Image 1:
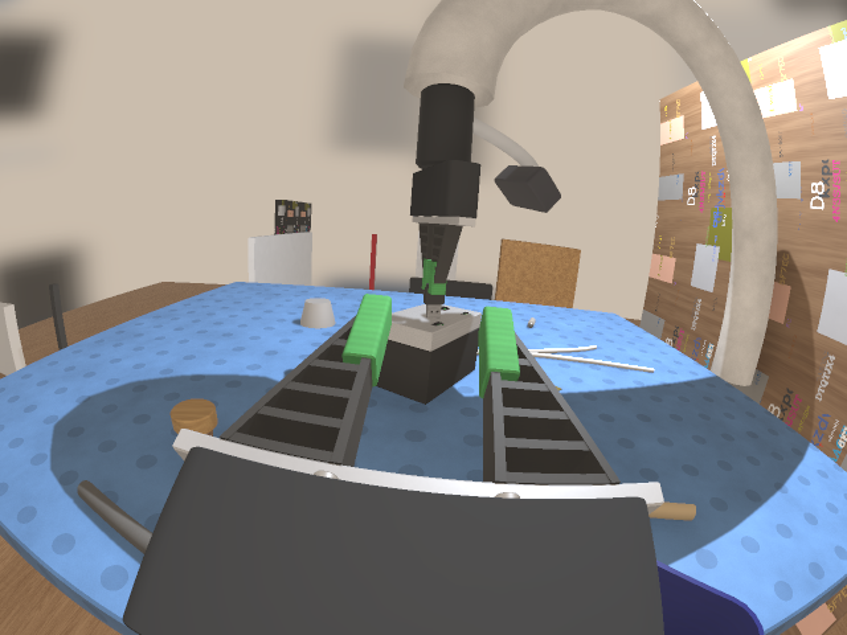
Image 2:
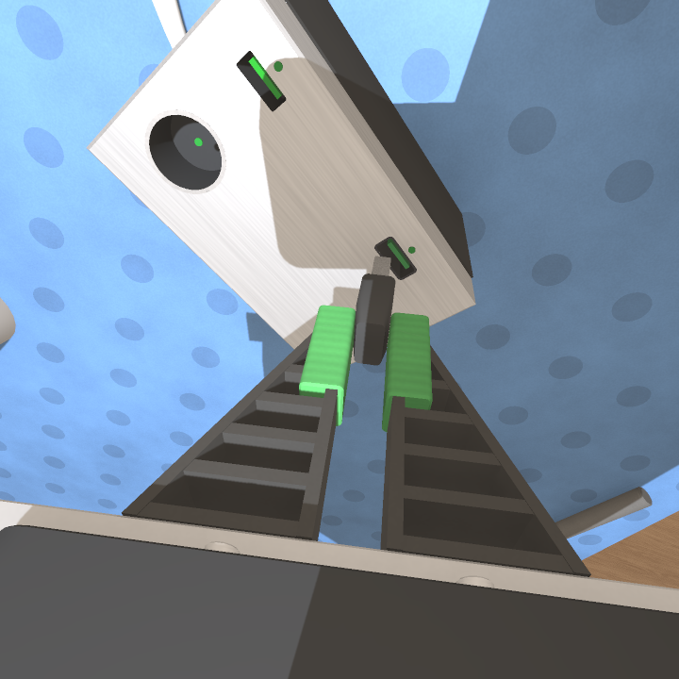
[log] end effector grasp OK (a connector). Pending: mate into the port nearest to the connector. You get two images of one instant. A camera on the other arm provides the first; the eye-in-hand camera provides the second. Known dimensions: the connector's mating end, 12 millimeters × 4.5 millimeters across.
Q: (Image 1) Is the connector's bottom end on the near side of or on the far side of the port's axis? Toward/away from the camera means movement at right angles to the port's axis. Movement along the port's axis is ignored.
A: far side

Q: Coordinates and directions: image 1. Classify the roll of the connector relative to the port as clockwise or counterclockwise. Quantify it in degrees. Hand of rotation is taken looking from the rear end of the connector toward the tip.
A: clockwise, 40°

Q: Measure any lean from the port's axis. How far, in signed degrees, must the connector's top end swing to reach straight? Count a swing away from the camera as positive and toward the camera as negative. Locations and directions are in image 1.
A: -2°

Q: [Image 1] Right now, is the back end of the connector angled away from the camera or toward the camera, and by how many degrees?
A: Away from the camera, 2 degrees

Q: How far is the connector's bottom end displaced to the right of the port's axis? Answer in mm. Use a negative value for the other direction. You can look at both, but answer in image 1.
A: -3.9

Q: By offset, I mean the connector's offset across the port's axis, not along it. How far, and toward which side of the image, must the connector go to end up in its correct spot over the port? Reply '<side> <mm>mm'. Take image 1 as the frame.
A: right 3.9mm
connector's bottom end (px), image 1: [433, 317]
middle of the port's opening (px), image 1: [437, 323]
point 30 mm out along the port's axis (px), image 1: [440, 289]
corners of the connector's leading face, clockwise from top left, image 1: [425, 317], [438, 316], [440, 317], [427, 318]
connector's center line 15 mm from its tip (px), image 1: [434, 300]
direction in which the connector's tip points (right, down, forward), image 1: [-0.03, 0.97, 0.25]
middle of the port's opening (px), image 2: [395, 258]
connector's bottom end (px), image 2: [381, 274]
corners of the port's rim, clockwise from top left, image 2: [375, 247], [390, 237], [415, 270], [400, 278]
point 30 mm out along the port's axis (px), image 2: [392, 324]
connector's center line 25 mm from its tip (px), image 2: [371, 332]
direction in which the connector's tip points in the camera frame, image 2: [0.16, -0.67, 0.72]
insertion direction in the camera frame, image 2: [0.11, -0.66, 0.75]
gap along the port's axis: 4.6 mm
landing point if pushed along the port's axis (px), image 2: [381, 266]
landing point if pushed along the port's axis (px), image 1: [432, 322]

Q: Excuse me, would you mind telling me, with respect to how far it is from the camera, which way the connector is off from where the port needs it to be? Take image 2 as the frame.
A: Too far from the camera

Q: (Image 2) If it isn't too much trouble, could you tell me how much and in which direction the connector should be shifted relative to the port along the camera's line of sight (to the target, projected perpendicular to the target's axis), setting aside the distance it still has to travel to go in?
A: 2.6 mm toward the camera
